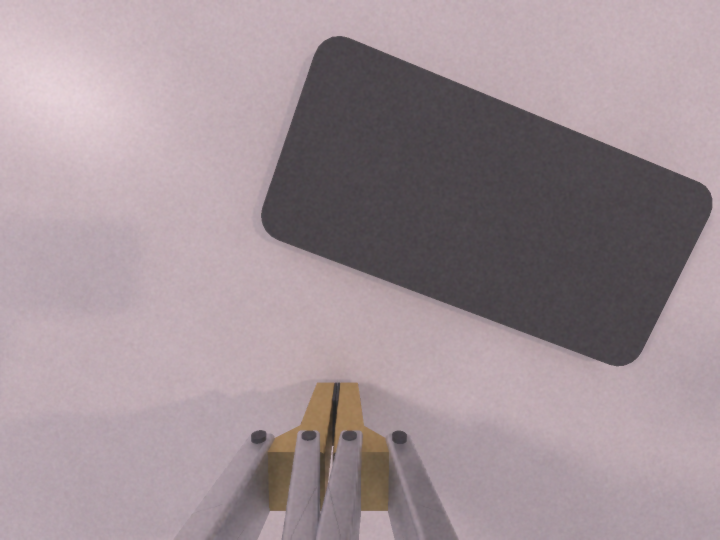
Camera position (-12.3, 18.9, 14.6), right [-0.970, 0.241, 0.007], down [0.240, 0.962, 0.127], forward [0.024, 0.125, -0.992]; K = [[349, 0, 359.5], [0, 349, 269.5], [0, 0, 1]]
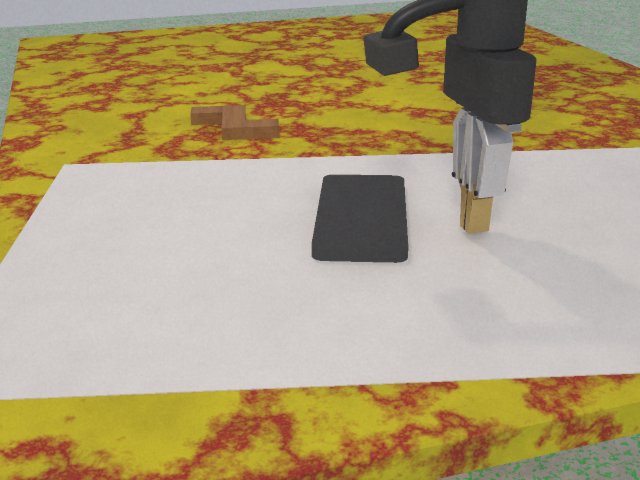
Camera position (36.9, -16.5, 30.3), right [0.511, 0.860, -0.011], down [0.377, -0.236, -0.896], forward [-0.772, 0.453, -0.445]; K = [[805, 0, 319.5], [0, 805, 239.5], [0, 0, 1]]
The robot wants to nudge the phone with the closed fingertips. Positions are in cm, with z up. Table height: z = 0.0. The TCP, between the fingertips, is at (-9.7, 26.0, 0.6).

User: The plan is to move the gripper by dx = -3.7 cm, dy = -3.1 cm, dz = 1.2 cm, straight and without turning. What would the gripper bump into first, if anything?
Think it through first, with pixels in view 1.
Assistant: Path of the gripper's tip: (337, 403) to (409, 323)
Height above the table: 0.6 cm to 1.8 cm
Nothing is in the way.
Answer: Nothing
